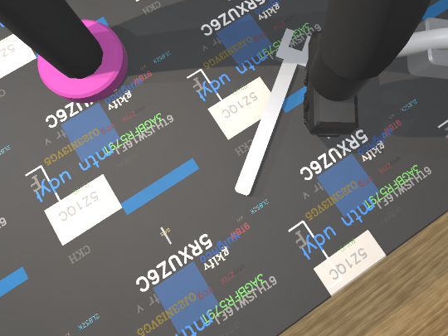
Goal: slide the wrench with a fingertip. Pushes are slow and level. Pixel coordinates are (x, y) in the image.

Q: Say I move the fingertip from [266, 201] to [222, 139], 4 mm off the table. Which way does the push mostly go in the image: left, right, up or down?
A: up

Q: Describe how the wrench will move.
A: It slides, and turns clockwise by about 30° (seen from above).
